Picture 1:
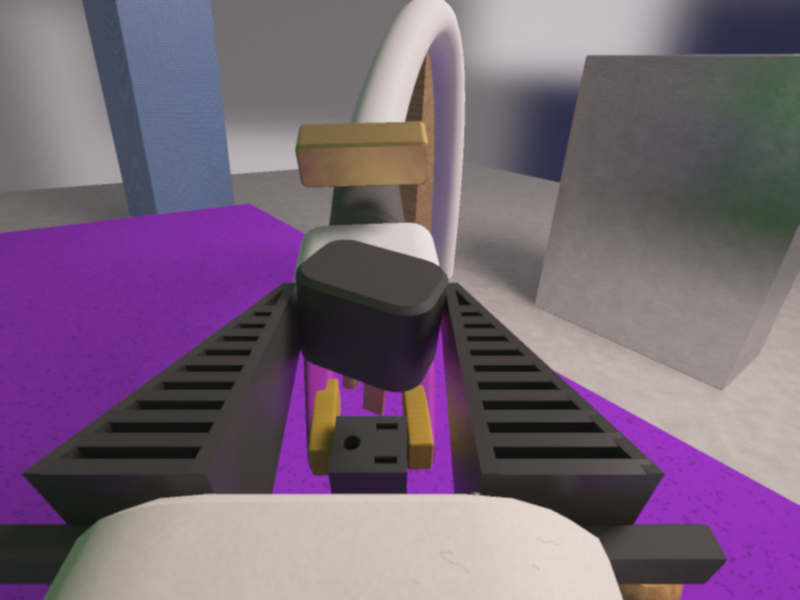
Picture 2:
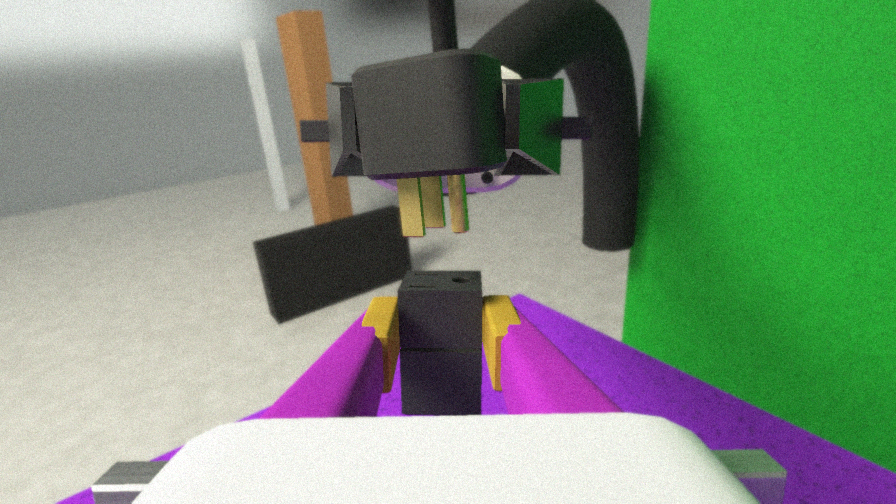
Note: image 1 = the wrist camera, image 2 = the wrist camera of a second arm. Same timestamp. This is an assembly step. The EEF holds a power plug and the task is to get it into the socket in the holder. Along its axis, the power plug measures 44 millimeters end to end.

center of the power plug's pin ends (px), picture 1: (366, 391)
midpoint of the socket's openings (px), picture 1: (369, 442)
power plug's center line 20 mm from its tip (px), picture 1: (369, 342)
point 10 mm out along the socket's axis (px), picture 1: (368, 422)
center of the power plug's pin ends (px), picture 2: (441, 232)
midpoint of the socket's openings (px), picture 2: (442, 279)
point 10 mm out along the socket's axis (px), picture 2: (441, 247)
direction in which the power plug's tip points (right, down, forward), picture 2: [0.09, 0.97, 0.23]
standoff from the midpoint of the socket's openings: 16 mm
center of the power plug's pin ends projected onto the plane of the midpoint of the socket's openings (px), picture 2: (442, 286)
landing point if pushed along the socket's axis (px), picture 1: (369, 424)
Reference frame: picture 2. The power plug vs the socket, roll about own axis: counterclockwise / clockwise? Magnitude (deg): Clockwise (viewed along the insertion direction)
22° clockwise
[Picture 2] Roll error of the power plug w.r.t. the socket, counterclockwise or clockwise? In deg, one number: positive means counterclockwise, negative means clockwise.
-22
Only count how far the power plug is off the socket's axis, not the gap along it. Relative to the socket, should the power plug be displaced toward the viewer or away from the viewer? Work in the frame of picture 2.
Away from the viewer
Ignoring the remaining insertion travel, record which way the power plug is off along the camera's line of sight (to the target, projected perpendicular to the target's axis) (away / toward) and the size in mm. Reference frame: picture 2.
Toward, 7 mm
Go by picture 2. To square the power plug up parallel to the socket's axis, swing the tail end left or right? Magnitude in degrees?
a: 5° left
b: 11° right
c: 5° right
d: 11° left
c
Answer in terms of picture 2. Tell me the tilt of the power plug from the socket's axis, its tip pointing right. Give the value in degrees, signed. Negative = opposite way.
+5
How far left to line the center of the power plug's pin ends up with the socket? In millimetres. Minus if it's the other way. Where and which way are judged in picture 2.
0
